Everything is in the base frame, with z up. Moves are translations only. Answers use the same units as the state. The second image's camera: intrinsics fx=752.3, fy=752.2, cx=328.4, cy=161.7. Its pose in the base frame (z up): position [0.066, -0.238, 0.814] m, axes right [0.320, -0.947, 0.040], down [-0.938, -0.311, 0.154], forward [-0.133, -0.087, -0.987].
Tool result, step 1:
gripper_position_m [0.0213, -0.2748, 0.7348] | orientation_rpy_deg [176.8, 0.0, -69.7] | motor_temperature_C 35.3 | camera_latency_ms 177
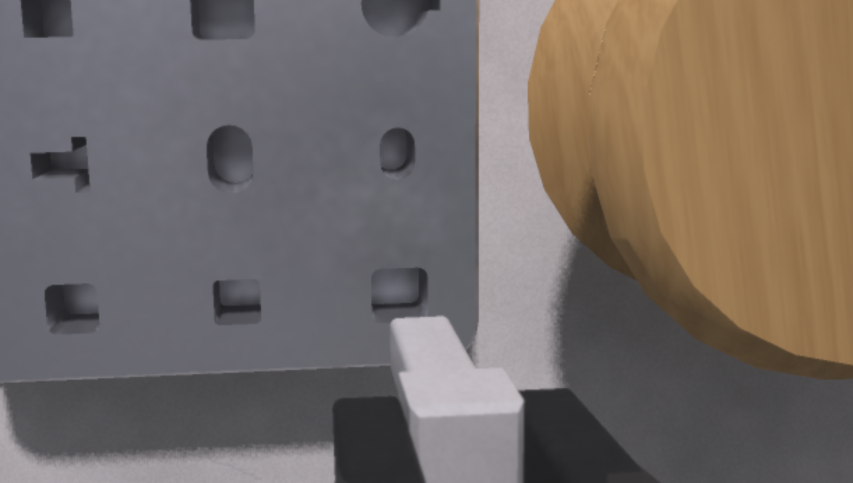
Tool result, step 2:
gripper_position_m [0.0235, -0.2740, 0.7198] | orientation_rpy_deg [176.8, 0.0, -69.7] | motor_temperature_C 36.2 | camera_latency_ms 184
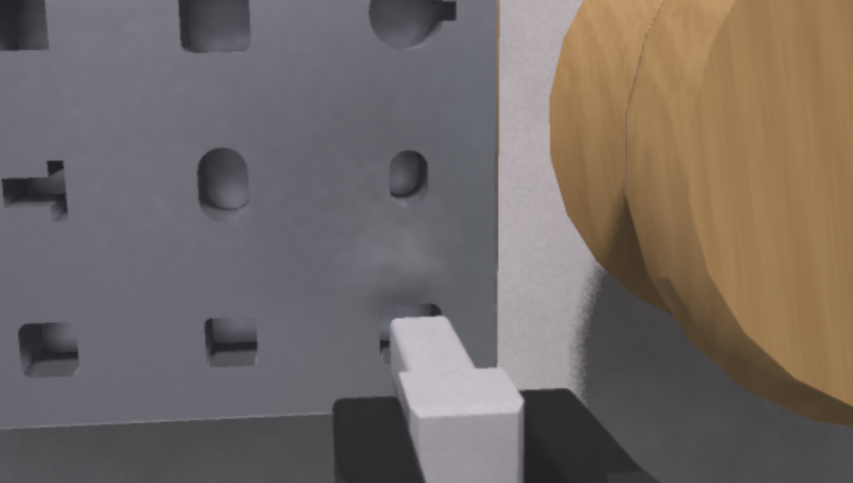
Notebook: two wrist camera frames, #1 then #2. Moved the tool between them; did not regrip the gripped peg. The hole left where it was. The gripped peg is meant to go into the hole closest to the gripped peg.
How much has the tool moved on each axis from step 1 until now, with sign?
[0.0022, 0.0008, -0.0150]

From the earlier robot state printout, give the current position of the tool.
[0.0235, -0.2740, 0.7198]

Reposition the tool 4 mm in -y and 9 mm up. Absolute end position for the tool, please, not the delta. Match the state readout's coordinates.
[0.0235, -0.2780, 0.7288]
